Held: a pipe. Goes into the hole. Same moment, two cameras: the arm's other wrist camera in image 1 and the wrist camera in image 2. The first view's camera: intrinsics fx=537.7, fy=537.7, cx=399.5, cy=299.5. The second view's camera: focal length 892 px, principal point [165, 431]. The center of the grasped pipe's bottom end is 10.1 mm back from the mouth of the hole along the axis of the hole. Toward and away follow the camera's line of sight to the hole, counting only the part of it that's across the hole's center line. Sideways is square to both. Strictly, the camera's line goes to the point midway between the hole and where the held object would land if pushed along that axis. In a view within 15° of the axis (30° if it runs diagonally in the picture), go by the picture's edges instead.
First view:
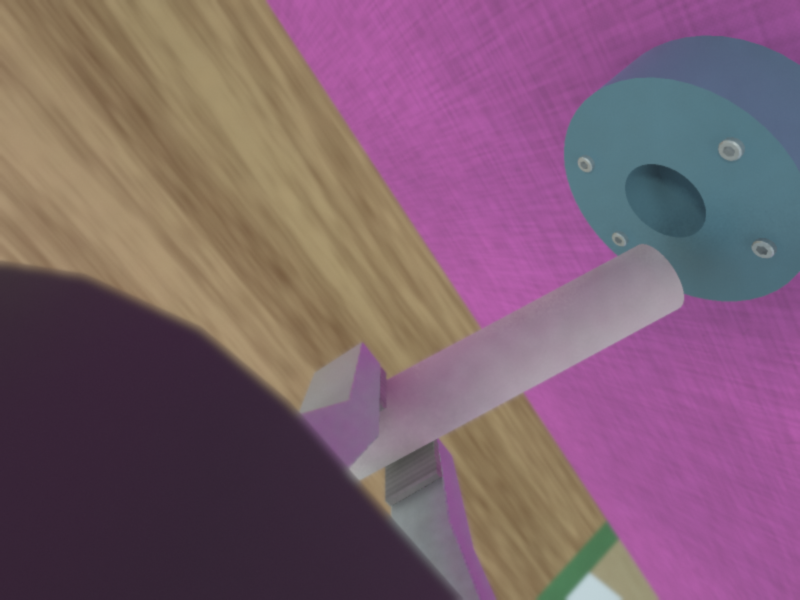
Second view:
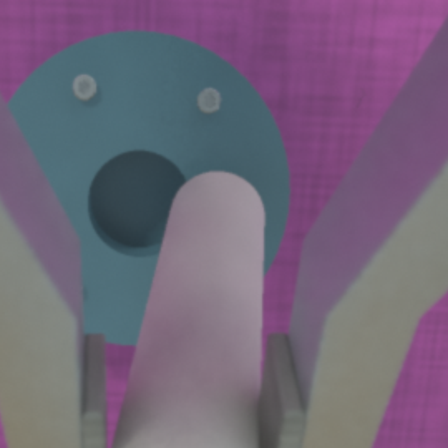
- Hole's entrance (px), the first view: [663, 201]
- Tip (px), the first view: [657, 276]
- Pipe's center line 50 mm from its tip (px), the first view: [474, 375]
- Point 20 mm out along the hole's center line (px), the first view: [607, 253]
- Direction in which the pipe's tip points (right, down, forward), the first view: [0.88, -0.47, 0.02]
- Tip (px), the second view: [217, 217]
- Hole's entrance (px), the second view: [139, 204]
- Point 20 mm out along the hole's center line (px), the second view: [140, 216]
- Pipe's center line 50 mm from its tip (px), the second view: [198, 352]
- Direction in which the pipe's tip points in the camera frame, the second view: [0.10, -0.58, 0.81]
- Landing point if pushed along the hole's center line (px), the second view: [212, 211]
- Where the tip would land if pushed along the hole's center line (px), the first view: [683, 251]

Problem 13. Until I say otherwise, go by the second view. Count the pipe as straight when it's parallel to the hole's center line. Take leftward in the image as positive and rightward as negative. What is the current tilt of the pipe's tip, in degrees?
-8°

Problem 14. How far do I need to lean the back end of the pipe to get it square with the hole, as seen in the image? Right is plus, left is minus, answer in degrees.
8°

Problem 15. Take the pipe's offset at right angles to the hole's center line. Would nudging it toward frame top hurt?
No

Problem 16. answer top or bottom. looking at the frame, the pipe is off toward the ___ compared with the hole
bottom

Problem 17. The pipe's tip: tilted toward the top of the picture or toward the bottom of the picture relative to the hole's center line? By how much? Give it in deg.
Up, 15 degrees

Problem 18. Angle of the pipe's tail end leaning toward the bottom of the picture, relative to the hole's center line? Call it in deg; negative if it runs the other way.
15

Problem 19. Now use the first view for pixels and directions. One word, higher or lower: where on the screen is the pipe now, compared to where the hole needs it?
lower

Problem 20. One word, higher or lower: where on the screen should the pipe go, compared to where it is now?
higher
